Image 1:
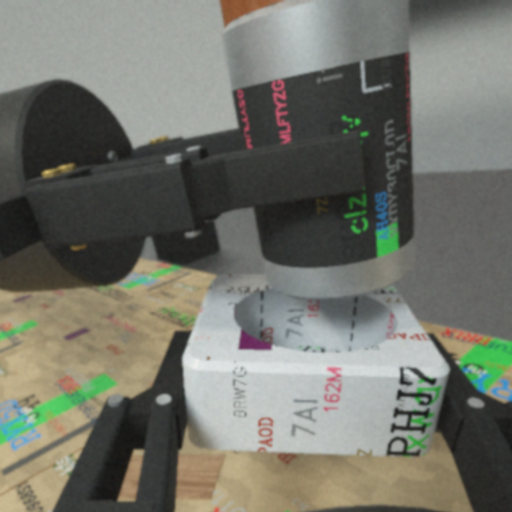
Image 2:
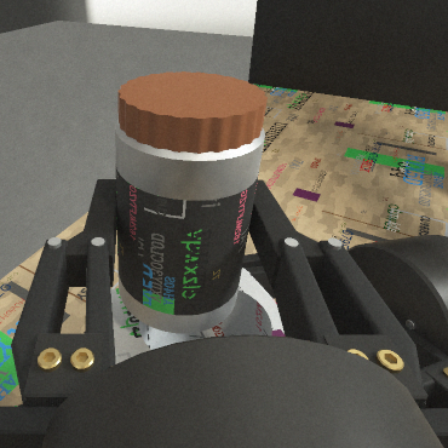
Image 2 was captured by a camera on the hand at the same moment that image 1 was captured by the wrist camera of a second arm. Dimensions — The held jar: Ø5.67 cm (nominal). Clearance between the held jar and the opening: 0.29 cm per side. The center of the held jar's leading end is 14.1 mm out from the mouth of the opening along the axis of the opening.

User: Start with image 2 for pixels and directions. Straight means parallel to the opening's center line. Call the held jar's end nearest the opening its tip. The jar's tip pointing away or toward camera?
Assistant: away

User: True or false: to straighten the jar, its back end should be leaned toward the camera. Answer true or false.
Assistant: false
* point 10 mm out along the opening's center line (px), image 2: (203, 302)
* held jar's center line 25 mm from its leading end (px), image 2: (179, 247)
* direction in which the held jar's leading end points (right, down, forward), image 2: [0.00, 0.87, 0.48]
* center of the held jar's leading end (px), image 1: (338, 271)
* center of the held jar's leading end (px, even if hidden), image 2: (176, 287)
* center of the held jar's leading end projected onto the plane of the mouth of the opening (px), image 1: (335, 304)

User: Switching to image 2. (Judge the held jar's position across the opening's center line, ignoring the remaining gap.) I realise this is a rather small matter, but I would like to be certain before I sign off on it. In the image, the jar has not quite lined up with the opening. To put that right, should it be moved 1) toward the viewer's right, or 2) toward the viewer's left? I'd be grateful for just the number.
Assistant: 1

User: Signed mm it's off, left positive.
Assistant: 12.3 mm
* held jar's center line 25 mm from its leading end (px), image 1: (331, 208)

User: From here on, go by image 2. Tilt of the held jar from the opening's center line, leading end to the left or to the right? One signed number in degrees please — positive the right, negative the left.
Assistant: -5
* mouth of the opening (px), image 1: (313, 313)

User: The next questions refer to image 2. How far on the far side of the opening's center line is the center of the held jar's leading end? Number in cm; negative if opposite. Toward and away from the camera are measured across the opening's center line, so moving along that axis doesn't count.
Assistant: 0.58
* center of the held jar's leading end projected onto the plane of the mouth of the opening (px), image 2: (177, 311)
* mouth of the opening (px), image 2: (203, 319)
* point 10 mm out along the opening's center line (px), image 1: (315, 289)
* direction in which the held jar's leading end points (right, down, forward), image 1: [0.19, 0.88, 0.44]

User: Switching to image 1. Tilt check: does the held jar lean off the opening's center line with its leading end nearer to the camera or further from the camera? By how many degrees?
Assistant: 3 deg further

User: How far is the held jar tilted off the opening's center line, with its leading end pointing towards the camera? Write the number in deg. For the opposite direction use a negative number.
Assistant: -3
